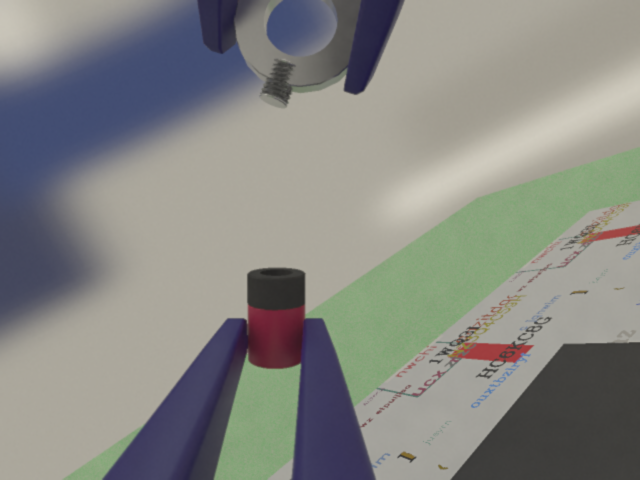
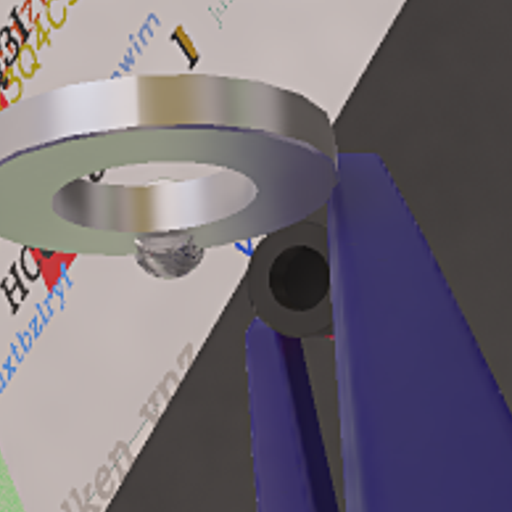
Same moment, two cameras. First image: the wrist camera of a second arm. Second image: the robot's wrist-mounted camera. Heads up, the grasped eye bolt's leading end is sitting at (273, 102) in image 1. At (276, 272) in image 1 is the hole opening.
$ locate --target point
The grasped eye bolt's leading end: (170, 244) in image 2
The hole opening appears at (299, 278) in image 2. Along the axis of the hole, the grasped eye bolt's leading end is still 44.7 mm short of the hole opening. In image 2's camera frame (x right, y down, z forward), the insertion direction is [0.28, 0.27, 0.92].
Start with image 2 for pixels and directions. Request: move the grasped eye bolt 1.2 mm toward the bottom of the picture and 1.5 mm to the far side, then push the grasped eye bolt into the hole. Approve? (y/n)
No. That move goes the wrong way. Tilt the grasped eye bolt's tail end 16° toward the bottom of the picture and 15° to the far side, pivoting on its tip. Shift the grasped eye bolt 1.2 mm toward the bottom of the picture and 1.5 mm to the near side. Then guide it straight in.
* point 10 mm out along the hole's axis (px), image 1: (276, 235)
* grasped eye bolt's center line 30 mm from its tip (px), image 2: (146, 142)
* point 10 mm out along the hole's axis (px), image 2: (277, 274)
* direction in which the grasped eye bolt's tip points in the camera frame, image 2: [-0.02, 0.49, 0.87]
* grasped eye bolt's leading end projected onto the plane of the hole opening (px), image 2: (290, 267)
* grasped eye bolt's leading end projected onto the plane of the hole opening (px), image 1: (273, 271)
